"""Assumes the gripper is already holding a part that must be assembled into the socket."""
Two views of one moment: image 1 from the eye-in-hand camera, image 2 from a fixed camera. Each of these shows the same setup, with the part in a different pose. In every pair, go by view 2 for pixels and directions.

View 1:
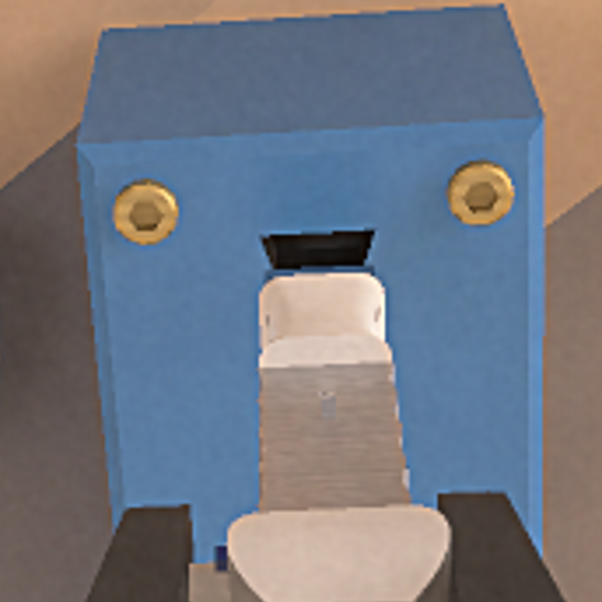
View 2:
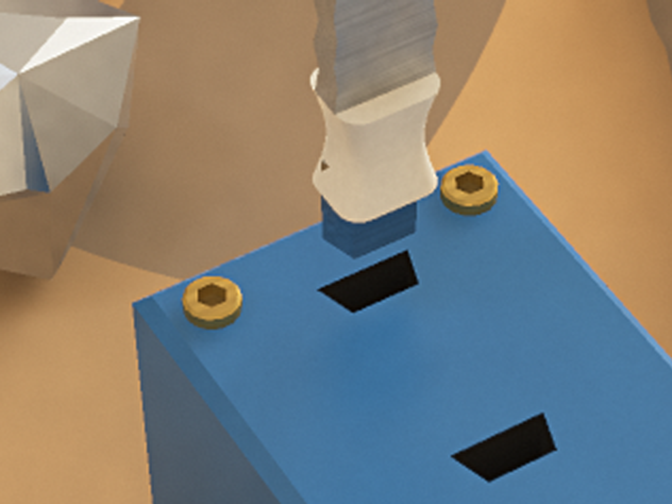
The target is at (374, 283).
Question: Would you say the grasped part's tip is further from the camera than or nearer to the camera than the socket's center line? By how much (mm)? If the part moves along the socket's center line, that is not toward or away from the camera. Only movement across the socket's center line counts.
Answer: 0.0 mm

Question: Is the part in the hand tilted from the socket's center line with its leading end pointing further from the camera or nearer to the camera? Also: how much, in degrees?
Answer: 0.0°

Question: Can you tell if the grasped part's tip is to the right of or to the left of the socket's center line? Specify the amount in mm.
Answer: 0.0 mm
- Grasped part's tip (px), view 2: (374, 234)
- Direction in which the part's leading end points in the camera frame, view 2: [0.01, 0.58, 0.82]

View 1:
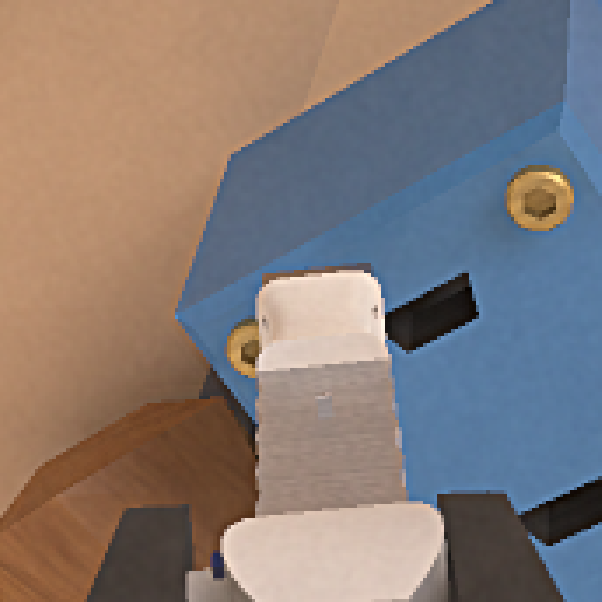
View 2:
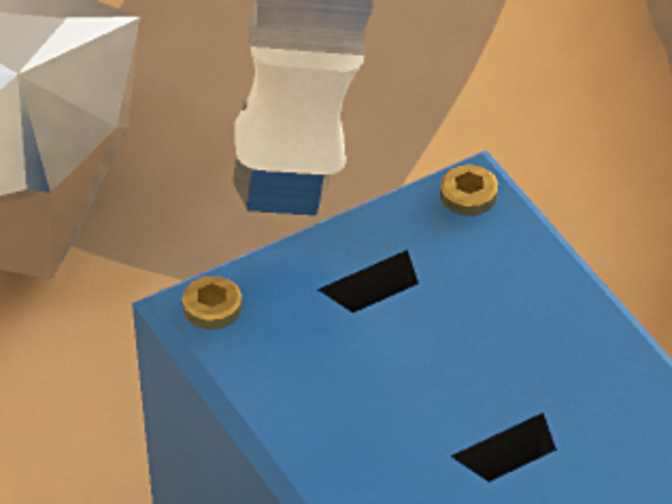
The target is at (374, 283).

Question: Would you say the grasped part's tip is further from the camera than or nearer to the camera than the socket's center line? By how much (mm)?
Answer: Further, 5.6 mm

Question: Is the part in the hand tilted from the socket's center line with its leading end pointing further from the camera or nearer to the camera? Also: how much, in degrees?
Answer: Nearer, 4.6°

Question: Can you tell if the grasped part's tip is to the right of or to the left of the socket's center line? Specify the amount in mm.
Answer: Left, 8.5 mm
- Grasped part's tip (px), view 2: (280, 201)
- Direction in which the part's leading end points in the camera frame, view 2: [-0.14, 0.64, 0.76]

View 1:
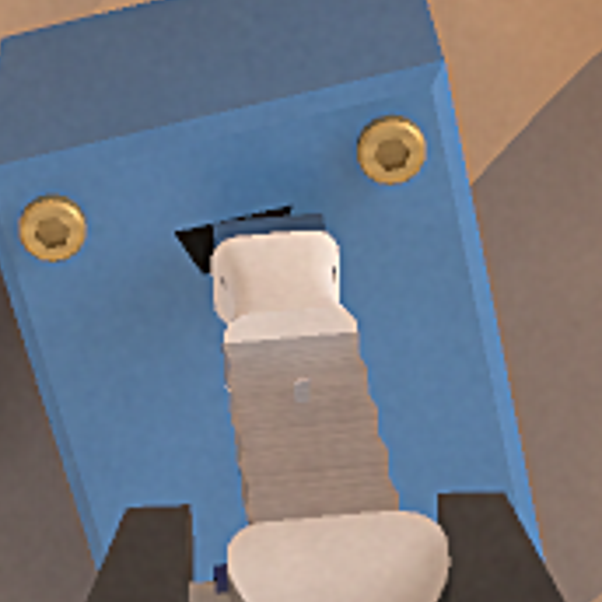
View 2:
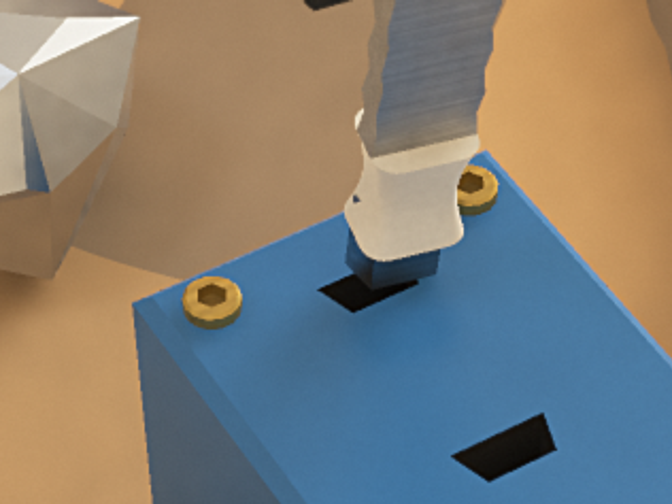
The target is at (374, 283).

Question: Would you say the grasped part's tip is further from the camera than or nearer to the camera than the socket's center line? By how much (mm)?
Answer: Further, 1.4 mm

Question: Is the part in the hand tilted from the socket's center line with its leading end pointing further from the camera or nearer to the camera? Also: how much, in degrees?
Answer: Further, 3.5°

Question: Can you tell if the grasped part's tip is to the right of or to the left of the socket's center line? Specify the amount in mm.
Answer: Right, 2.0 mm
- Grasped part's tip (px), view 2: (396, 269)
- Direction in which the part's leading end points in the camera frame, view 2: [-0.08, 0.53, 0.85]

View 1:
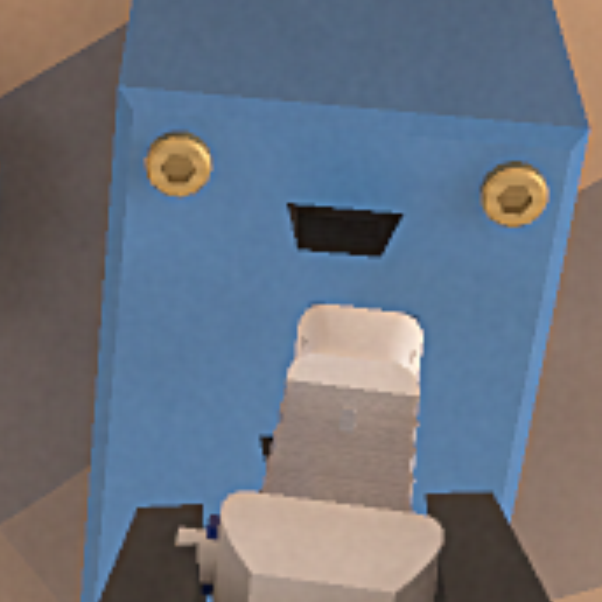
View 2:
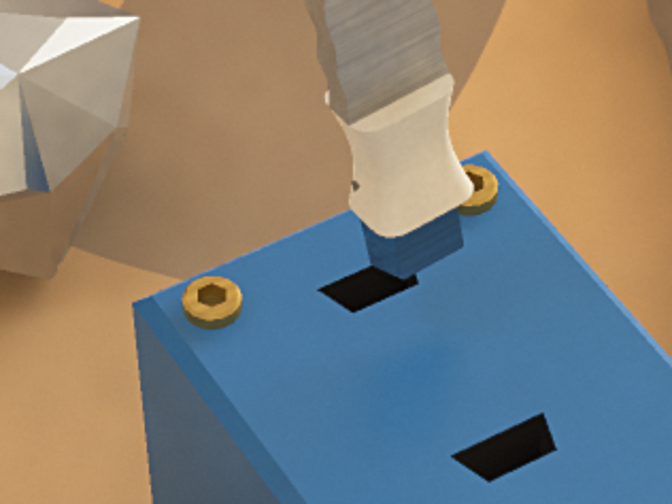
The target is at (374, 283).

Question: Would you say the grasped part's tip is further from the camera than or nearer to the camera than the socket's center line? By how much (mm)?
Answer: Nearer, 3.1 mm

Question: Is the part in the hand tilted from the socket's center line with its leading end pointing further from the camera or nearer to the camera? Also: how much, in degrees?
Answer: Nearer, 5.1°

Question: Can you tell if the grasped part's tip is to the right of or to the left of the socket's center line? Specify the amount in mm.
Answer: Right, 4.4 mm
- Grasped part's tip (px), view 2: (423, 254)
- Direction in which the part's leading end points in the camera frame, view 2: [0.18, 0.64, 0.75]
